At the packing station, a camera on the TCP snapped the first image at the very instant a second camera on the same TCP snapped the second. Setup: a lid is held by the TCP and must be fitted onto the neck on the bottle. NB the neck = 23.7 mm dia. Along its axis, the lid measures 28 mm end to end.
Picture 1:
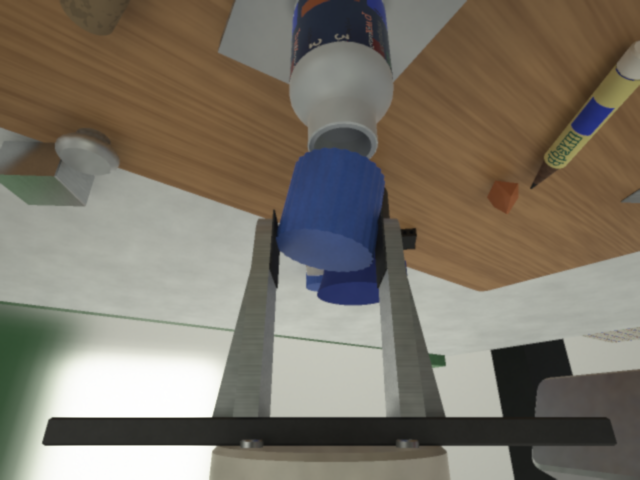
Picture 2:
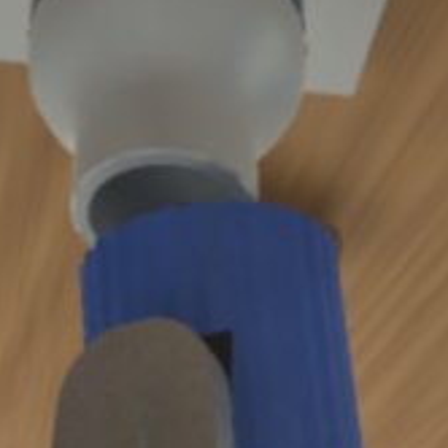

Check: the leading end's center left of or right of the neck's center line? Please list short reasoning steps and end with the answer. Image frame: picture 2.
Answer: Leading end at (207, 267), neck at (164, 218)
Gap along the axis ≈ 8.4 mm
Pushed straight on, it lands at (207, 212)
Its miss has a component of 43.1 px right
Scale that way ≈ 7.93 px/mm
Offset = 43.1 / 7.93 = 5.4 mm
=> right

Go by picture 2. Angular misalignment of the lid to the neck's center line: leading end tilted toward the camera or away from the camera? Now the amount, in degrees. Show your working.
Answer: Leading end at (207, 267)
10 mm back along its center line: (215, 343)
If it were straight, that would be at (208, 337)
The difference has a component of 7.8 px away from the camera
At about 4.6 px/mm, that's 7.8 / 4.6 = 1.7 mm
Its back end leans asin(1.7 / 10) = 10° that way, so its leading end points toward the camera
=> toward, 10°

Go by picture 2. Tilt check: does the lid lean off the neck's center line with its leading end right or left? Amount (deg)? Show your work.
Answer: Leading end at (207, 267)
10 mm back along its center line: (215, 343)
If it were straight, that would be at (208, 337)
The difference has a component of 7.5 px right
At about 8.42 px/mm, that's 7.5 / 8.42 = 0.9 mm
Its back end leans asin(0.9 / 10) = 5° that way, so its leading end points left
=> left, 5°
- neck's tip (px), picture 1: (342, 147)
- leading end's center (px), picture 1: (339, 177)
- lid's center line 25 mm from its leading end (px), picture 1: (325, 243)
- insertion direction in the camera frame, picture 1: [0.00, -0.91, 0.42]
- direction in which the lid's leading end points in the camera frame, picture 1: [0.19, -0.90, 0.39]
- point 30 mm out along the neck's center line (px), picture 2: (160, 428)
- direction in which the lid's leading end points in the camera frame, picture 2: [-0.09, -0.96, 0.25]
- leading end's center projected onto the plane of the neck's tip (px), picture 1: (338, 158)
